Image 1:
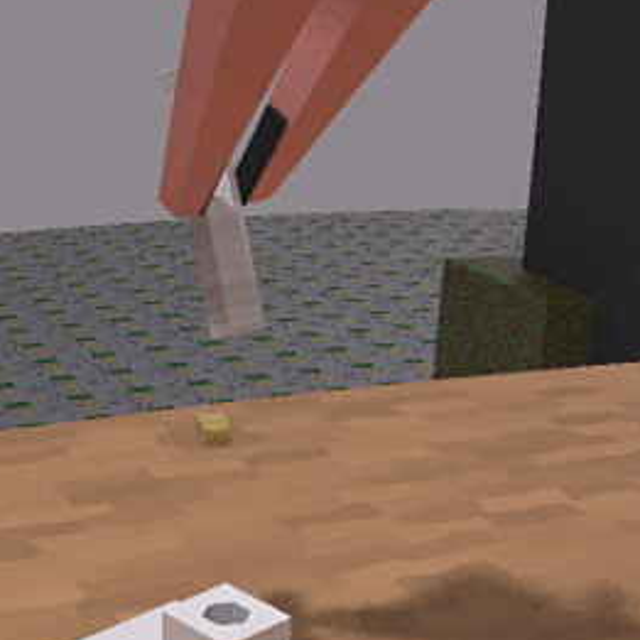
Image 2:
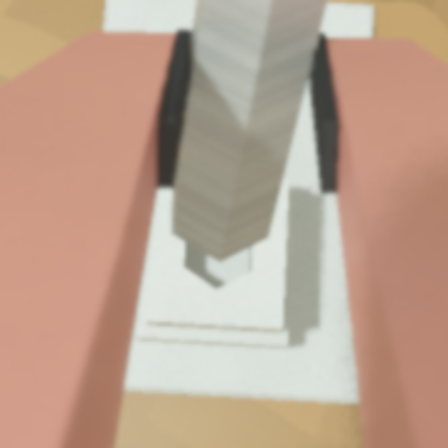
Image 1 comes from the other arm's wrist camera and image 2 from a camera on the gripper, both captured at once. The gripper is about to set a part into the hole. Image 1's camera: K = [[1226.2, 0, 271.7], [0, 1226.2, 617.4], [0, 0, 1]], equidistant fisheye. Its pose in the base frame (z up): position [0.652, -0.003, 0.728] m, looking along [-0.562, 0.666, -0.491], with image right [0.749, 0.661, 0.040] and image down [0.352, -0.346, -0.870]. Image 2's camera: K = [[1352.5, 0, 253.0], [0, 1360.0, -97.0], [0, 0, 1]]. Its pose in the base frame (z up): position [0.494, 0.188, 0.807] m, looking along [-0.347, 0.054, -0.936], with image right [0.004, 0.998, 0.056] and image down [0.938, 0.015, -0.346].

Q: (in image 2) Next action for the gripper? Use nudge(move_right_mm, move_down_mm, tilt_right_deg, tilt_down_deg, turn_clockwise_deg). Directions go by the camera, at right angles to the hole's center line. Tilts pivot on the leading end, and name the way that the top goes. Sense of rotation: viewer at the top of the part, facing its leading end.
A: nudge(2.2, -3.6, -3, 21, 2)
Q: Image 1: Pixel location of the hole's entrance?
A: (226, 613)
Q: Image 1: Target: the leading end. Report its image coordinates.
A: (239, 334)
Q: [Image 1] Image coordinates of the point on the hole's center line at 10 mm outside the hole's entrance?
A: (227, 578)
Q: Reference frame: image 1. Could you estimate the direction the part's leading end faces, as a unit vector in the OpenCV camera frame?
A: [0.19, 0.96, 0.22]
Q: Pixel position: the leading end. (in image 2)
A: (219, 211)
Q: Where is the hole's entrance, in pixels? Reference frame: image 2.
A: (218, 248)
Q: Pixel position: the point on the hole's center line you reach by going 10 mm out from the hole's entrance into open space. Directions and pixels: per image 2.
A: (220, 242)
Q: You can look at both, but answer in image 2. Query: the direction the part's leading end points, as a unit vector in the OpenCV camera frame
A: [-0.11, 0.66, 0.74]
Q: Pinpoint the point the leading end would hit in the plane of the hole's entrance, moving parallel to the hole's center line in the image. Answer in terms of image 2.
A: (205, 271)
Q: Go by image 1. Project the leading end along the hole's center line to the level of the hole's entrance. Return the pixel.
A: (230, 621)
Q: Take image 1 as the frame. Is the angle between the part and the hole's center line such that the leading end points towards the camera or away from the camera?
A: towards
